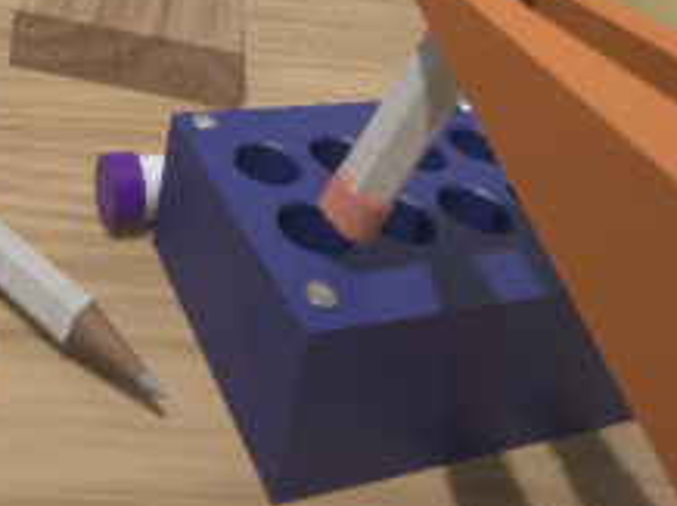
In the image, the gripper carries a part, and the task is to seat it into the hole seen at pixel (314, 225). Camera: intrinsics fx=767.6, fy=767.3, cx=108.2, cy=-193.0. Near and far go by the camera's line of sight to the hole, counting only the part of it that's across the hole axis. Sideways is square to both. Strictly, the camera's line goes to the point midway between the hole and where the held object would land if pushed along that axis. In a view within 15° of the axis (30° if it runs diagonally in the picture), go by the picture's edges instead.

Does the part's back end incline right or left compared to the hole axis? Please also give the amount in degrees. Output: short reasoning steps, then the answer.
Bottom at (343, 223)
30 mm back along its center line: (432, 81)
If it were straight, that would be at (376, 66)
The difference has a component of 60.3 px right
At about 6.56 px/mm, that's 60.3 / 6.56 = 9.2 mm
Its back end leans asin(9.2 / 30) = 18° that way, so its bottom points left
Final answer: 18 degrees right
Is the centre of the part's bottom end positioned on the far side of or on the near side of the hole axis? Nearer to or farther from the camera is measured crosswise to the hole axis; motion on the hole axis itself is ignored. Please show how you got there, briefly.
Bottom at (343, 223), hole at (314, 225)
Gap along the axis ≈ 6.3 mm
Pushed straight in, it lands at (336, 255)
Its miss has a component of 20.0 px to the near side
Scale that way ≈ 3.6 px/mm
Offset = 20.0 / 3.6 = 5.6 mm
Final answer: near side
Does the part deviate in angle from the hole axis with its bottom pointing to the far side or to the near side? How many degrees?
9 degrees to the near side
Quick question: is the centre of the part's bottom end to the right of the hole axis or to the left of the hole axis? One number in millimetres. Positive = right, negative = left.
4.6
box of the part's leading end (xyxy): [321, 205, 364, 242]
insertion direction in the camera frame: [-0.13, 0.97, 0.18]
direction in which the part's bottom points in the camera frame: [-0.46, 0.88, 0.14]
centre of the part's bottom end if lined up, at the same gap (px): (320, 195)
